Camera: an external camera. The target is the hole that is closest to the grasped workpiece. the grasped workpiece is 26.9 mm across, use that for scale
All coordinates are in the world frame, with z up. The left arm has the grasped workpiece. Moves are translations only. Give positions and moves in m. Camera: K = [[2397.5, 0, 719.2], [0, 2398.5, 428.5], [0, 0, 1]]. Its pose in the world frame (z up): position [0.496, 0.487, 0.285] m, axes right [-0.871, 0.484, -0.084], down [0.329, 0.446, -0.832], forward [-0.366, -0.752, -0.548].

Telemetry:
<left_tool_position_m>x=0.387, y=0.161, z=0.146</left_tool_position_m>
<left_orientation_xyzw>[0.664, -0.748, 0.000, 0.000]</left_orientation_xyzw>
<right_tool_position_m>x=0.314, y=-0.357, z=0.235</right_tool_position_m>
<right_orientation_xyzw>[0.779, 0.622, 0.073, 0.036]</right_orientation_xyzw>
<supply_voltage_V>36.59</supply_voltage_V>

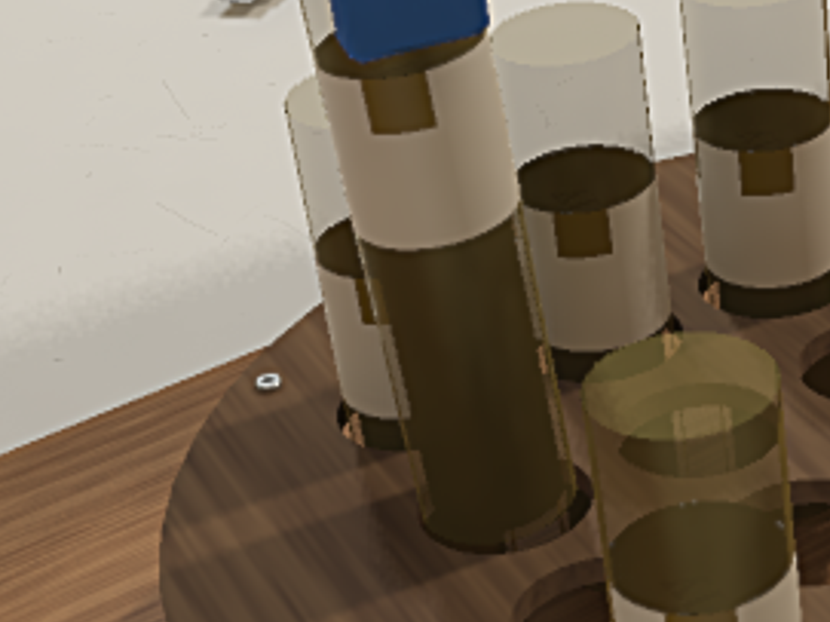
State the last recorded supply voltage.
36.59 V
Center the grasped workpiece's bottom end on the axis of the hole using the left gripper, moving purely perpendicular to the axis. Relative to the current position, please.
x=-0.001, y=-0.001, z=0.000
